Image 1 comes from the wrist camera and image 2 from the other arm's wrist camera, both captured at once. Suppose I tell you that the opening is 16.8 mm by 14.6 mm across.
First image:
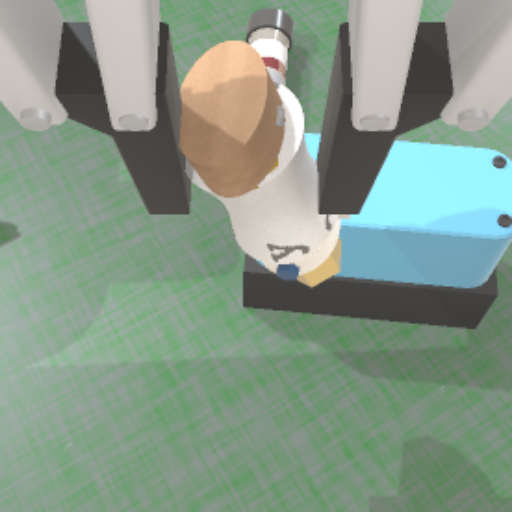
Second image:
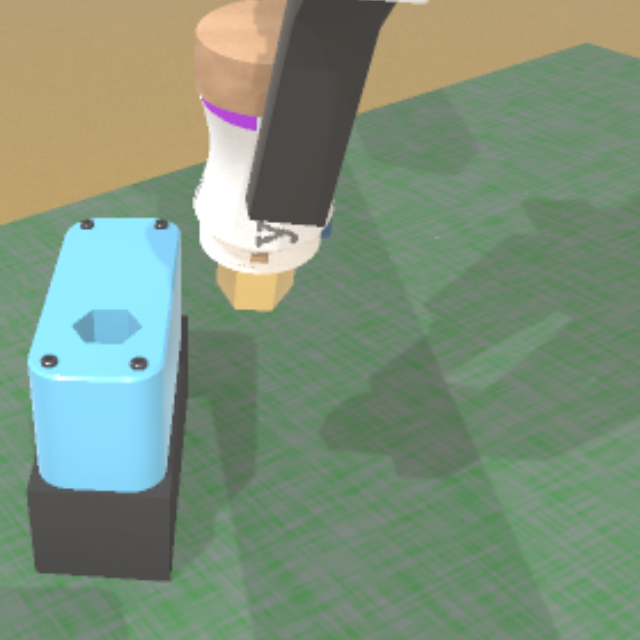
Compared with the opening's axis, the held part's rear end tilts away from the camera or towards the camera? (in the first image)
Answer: Towards
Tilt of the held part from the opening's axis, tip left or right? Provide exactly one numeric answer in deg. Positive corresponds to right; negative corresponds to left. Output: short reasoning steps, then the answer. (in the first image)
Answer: Tip at (314,259)
50 mm back along its center line: (250,150)
If it were straight, that would be at (334,142)
The difference has a component of 82.3 px left
At about 5.06 px/mm, that's 82.3 / 5.06 = 16.3 mm
Its rear end leans asin(16.3 / 50) = 19° that way, so its tip points right
Answer: 19
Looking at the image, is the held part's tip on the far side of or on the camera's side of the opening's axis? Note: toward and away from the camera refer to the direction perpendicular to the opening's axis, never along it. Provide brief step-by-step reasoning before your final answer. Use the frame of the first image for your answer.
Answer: The first image: tip at (314,259), opening at (327,179)
The second image: tip at (254,286), opening at (106,326)
Let g be the gap along the axis, d the offset away from the first image's camera, and s the offset to the right in the first image
s ≈ 0.2 mm
In the first image it looks -20.3 mm out along the axis: 0.56 g + 0.83 d = -20.3
In the second image it looks 7.0 mm out along the axis: 0.84 g + 0.13 d + 0.52 s = 7.0
Solving: g = 13.4 mm, d = -33.5 mm
Answer: Camera's side
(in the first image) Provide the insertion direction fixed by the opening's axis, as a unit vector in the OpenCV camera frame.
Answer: [-0.01, 0.54, 0.84]
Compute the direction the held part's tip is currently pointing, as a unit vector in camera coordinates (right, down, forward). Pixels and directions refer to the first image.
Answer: [0.32, 0.51, 0.80]
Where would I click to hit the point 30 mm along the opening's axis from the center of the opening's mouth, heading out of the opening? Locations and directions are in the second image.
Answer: (101,210)
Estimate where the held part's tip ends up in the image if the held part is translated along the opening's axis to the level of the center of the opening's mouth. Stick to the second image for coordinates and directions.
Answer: (251,336)
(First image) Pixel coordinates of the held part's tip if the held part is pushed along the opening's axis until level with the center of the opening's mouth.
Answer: (310,281)
